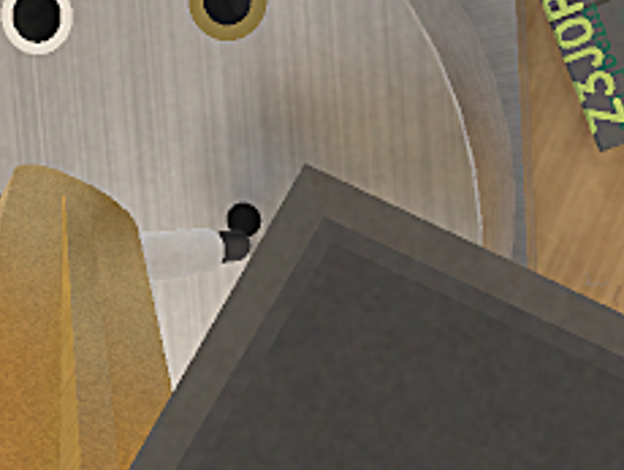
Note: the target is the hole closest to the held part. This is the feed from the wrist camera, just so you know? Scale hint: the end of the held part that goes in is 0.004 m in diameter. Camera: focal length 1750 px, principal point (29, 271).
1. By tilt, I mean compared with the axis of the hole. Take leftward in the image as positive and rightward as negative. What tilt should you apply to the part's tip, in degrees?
11°
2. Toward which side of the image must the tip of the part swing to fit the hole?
Left
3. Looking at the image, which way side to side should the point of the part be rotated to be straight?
Left
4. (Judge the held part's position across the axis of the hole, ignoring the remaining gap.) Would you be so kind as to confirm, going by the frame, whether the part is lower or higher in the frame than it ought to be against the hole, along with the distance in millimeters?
Lower, 3 mm
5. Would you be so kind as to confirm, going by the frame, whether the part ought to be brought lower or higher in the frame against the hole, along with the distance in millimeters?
Higher, 3 mm
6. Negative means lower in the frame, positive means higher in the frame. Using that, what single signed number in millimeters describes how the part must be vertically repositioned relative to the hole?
+3 mm
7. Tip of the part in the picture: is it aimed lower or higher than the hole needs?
lower
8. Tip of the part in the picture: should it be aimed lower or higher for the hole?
higher
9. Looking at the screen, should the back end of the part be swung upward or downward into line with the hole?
downward
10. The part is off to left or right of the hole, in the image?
Left
